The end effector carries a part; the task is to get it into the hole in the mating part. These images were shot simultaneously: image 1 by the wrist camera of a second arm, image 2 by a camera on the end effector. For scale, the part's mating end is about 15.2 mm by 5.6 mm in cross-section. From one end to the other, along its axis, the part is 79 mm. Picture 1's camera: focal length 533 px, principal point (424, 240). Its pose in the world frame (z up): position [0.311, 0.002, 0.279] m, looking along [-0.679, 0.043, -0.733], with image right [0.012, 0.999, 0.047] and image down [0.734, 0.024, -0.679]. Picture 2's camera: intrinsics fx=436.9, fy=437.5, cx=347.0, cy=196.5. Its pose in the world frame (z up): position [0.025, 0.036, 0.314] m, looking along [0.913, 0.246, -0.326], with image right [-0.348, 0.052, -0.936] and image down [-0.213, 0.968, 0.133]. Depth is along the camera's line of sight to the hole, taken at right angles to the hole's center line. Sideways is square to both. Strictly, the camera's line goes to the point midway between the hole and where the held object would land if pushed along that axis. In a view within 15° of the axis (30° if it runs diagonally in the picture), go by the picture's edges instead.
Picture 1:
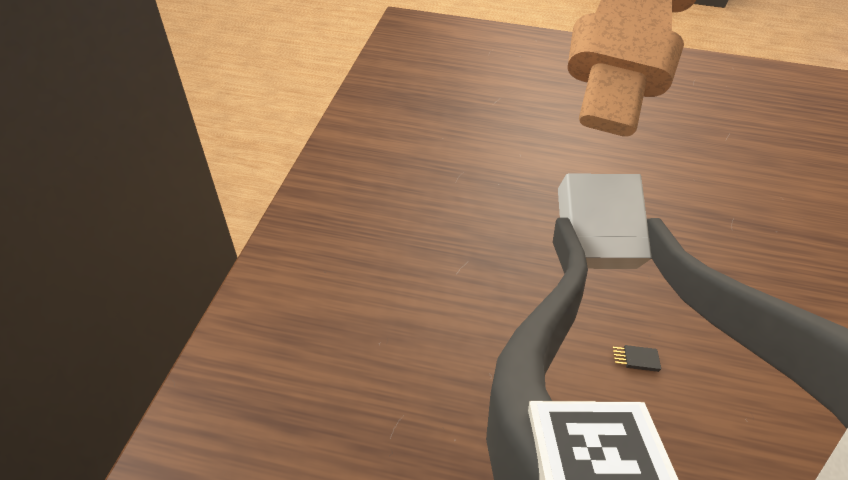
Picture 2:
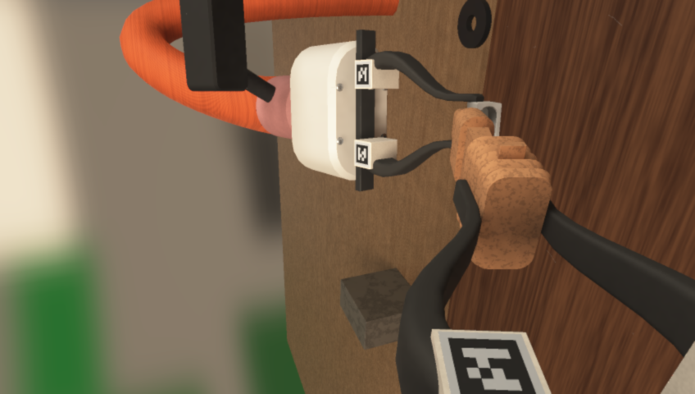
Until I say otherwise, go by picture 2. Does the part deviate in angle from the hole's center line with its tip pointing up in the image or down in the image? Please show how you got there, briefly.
Tip at (458, 124)
50 mm back along its center line: (486, 178)
If it were straight, that would be at (483, 137)
The difference has a component of 42.3 px down in the image
At about 2.88 px/mm, that's 42.3 / 2.88 = 14.7 mm
Its rear end leans asin(14.7 / 50) = 17° that way, so its tip points up in the image
So: Up

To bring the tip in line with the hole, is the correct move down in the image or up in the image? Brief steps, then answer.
Tip at (458, 124), hole at (487, 125)
Gap along the axis ≈ 9.3 mm
Pushed straight in, it lands at (455, 122)
Its miss has a component of 3.1 px up in the image
Scale that way ≈ 2.16 px/mm
Offset = 3.1 / 2.16 = 1.4 mm
So: Down

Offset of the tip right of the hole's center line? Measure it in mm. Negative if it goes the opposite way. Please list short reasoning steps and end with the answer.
Tip at (458, 124), hole at (487, 125)
Gap along the axis ≈ 9.3 mm
Pushed straight in, it lands at (455, 122)
Its miss has a component of 32.7 px left
Scale that way ≈ 2.17 px/mm
Offset = 32.7 / 2.17 = 15.1 mm
So: -15.1

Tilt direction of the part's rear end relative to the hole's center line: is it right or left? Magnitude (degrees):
3° right
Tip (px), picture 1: (606, 125)
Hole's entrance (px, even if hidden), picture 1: (598, 182)
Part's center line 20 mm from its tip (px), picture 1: (620, 66)
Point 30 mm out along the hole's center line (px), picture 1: (588, 91)
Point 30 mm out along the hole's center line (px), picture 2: (505, 132)
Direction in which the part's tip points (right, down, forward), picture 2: [0.02, -0.52, 0.85]
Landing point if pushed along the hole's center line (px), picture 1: (610, 157)

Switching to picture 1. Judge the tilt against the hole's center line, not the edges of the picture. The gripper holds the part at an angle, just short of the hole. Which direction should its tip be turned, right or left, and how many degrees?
Right, 15 degrees

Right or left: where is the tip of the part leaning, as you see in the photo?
left
